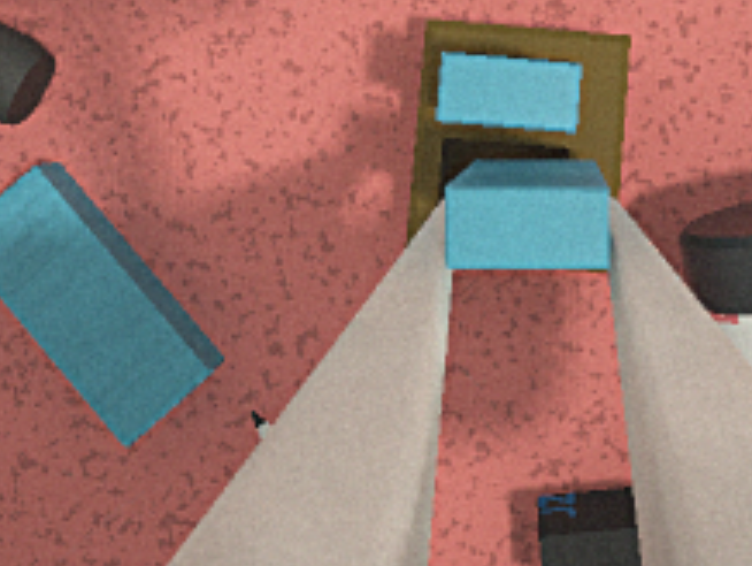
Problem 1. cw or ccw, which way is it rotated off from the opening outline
ccw
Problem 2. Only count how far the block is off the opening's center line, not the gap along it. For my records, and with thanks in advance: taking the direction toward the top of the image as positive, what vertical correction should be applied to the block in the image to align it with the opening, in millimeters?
+1.6 mm
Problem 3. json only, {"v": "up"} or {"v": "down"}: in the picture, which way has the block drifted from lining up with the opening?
{"v": "down"}
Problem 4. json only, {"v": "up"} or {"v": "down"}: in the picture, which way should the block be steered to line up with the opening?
{"v": "up"}
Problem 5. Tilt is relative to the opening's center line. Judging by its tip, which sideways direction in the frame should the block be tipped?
Left
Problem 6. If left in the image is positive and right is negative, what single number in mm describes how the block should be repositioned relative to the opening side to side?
+6.9 mm
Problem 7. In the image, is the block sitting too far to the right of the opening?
Yes
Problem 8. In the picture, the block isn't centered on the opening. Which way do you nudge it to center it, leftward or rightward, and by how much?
Leftward, 6.9 mm
